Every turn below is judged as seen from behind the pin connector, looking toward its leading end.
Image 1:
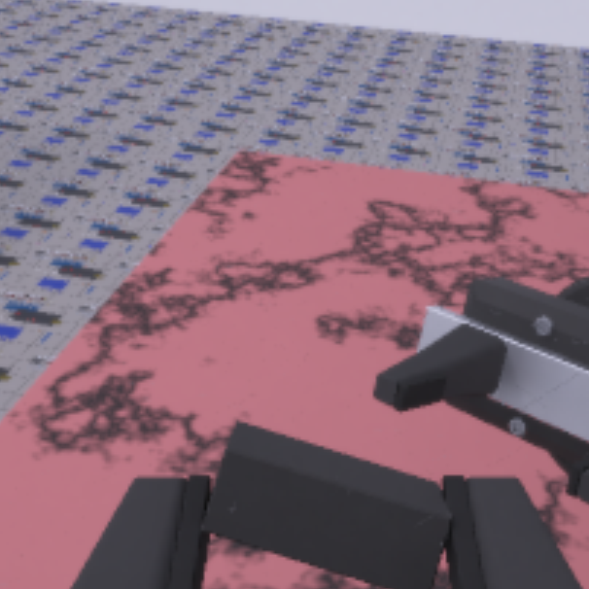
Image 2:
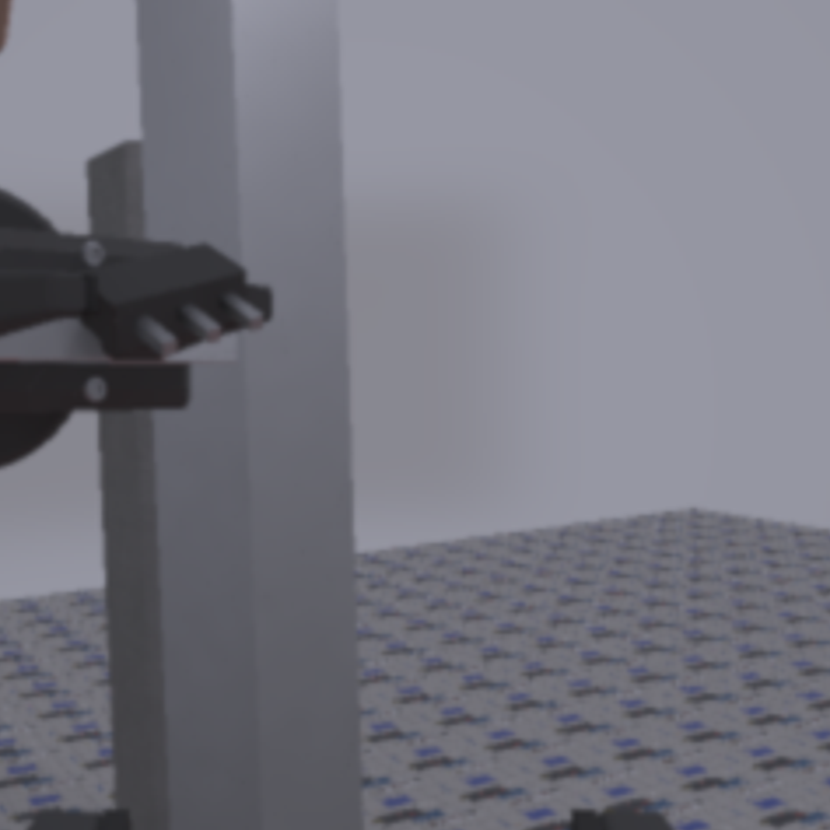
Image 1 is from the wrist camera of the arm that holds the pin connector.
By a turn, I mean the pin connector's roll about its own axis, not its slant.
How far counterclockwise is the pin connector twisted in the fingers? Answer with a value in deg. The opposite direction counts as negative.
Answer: -17

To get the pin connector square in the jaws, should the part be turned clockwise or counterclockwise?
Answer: counterclockwise
